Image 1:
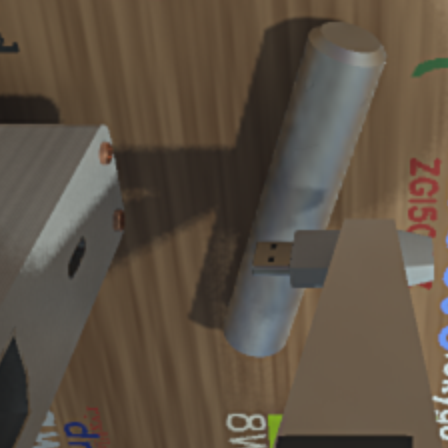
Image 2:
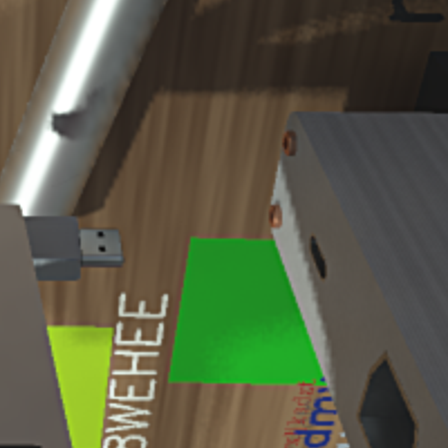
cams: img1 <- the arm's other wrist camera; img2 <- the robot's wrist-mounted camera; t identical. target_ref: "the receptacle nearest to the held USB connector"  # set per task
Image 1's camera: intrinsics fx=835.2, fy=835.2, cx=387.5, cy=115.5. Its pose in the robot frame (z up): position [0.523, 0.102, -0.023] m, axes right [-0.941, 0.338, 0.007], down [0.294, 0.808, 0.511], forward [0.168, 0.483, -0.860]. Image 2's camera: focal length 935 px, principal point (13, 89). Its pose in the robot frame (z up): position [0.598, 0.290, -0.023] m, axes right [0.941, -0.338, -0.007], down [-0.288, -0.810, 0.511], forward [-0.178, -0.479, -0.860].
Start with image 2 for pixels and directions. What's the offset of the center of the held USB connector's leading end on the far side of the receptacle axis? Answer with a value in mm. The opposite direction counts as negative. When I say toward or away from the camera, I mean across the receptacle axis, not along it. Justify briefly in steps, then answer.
Image 2: tip at (121, 247), receptacle at (318, 257)
Image 1: tip at (254, 258), receptacle at (76, 257)
Let g be the gap along the axis, d the offset away from image 2's camera, and s the offset downward in image 2
s ≈ -1.1 mm
In image 2 it looks 30.7 mm out along the axis: 0.95 g + 0.31 d = 30.7
In image 1 it looks 0.0 mm across the axis (down is positive): -0.99 d - 0.16 s = 0.0
Solving: g = 32.3 mm, d = 0.2 mm
So: 0.2
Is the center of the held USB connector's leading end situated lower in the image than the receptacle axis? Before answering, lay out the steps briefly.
Tip at (121, 247), receptacle at (318, 257)
Gap along the axis ≈ 32.2 mm
Pushed straight in, it lands at (317, 250)
Its miss has a component of 6.9 px toward the top of the picture
Scale that way ≈ 6.17 px/mm
Offset = 6.9 / 6.17 = 1.1 mm
So: No
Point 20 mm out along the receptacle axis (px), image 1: (187, 258)
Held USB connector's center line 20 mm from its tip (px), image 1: (363, 258)
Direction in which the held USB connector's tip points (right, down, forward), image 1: [-1.00, 0.00, 0.00]
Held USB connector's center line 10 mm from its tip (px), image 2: (60, 247)
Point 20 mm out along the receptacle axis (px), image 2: (195, 255)
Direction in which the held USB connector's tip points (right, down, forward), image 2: [1.00, 0.00, 0.00]
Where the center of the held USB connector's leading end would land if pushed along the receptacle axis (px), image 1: (79, 257)
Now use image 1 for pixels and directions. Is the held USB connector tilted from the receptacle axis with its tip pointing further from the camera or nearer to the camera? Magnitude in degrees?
Further, 1 deg
